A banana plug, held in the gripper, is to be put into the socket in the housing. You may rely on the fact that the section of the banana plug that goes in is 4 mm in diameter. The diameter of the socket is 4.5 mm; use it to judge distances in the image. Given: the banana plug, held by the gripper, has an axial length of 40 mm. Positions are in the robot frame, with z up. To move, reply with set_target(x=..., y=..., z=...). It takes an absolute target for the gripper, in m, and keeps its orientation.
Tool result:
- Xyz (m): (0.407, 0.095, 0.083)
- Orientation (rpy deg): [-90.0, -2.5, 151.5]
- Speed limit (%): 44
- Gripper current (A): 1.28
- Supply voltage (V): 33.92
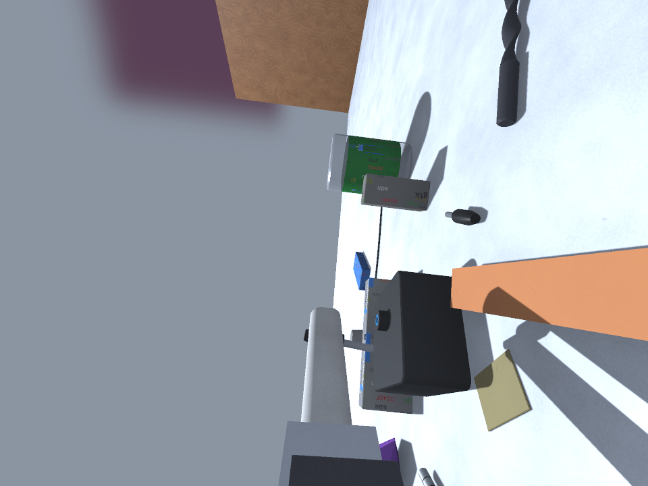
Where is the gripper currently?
(0.407, 0.095, 0.083)
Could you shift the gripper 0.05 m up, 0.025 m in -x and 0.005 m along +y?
set_target(x=0.382, y=0.100, z=0.133)
